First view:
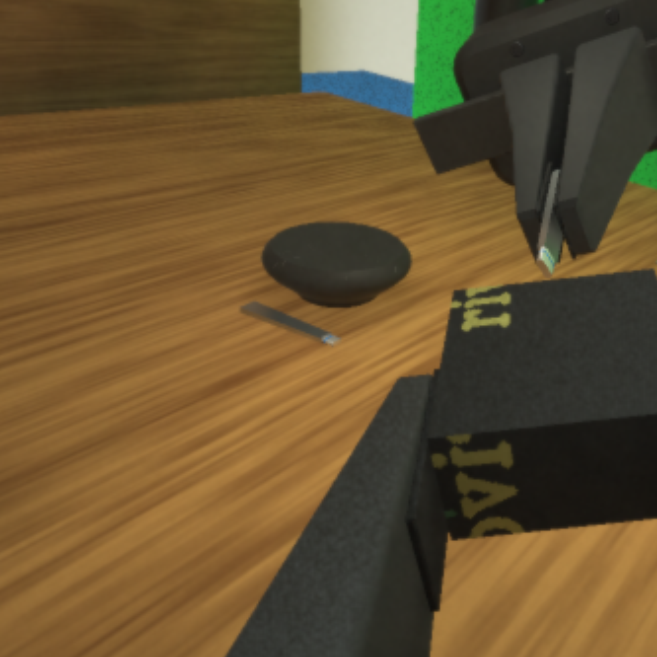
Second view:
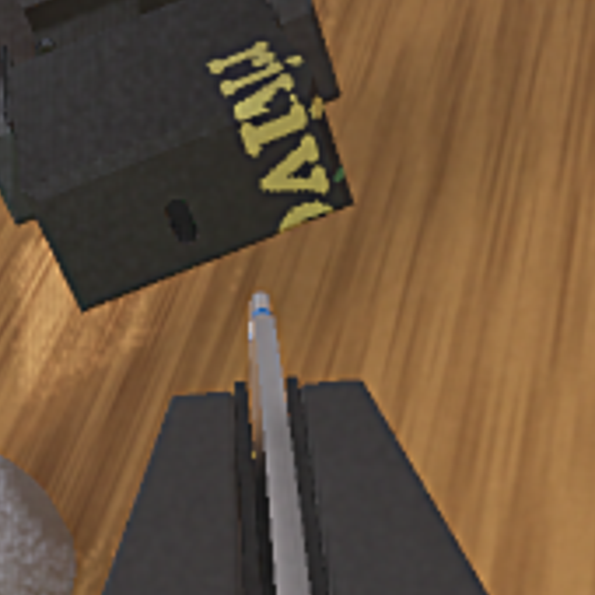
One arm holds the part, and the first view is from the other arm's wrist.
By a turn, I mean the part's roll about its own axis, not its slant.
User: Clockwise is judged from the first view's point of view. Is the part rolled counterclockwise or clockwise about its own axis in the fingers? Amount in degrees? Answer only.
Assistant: Counterclockwise, 9°
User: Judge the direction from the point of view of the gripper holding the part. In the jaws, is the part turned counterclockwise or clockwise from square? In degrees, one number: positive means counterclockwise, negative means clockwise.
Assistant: -9
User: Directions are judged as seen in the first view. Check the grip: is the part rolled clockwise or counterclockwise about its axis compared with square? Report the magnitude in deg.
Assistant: Counterclockwise, 9°
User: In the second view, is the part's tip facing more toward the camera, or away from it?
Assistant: Away
